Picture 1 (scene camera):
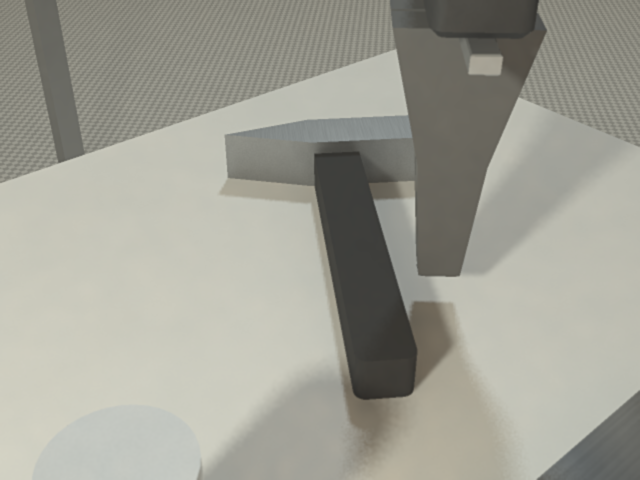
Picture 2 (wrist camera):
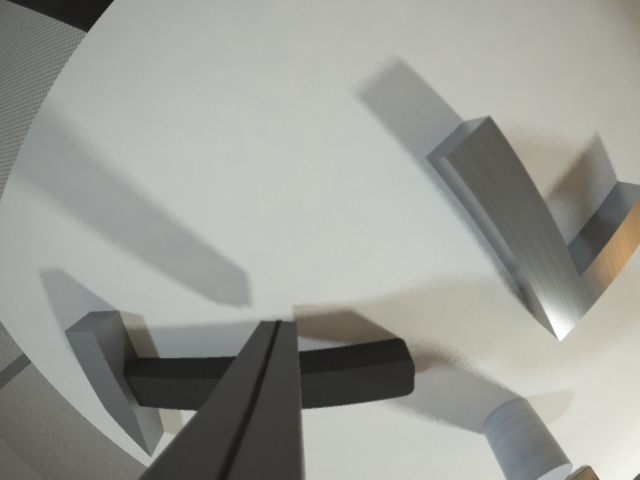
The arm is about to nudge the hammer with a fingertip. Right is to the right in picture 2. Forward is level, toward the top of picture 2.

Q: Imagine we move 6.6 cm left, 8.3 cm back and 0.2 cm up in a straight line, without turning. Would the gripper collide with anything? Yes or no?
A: Yes
